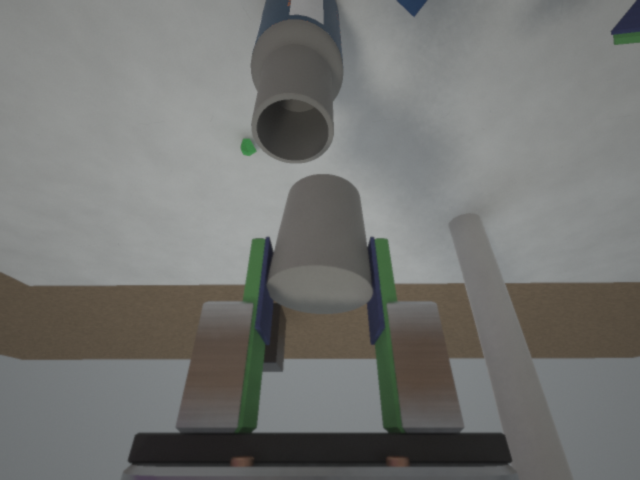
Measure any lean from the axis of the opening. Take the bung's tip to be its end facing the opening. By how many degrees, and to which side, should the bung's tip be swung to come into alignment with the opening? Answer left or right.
2.8 degrees, left

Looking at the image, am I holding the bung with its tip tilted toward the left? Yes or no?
No

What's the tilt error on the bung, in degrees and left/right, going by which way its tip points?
2.8° right

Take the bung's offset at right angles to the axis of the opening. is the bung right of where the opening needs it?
yes

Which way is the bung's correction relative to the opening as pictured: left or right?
Left

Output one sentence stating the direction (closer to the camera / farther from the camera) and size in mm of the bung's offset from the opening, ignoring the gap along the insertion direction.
The bung is 5.0 mm farther from the camera.

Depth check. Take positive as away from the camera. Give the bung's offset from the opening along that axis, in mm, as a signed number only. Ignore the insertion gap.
+5.0

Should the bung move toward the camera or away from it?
toward

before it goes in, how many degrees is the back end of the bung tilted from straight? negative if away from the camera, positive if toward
+3.4°
